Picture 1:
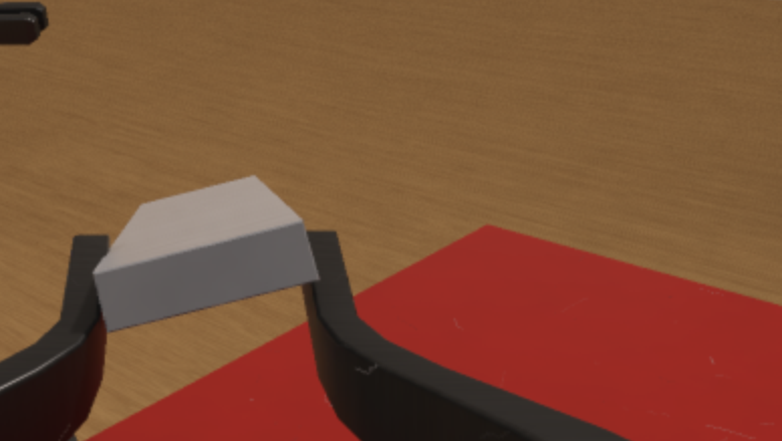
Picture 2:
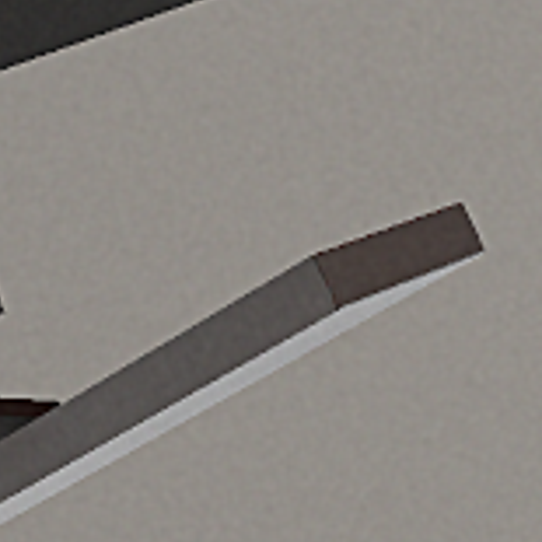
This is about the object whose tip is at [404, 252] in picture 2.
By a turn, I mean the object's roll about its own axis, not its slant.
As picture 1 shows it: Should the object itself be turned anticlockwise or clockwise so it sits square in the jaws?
clockwise
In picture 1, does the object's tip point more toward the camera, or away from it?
away
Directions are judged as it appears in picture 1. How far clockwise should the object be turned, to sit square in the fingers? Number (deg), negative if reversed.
13
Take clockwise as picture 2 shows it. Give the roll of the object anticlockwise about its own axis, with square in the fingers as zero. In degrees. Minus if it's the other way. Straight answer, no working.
-13
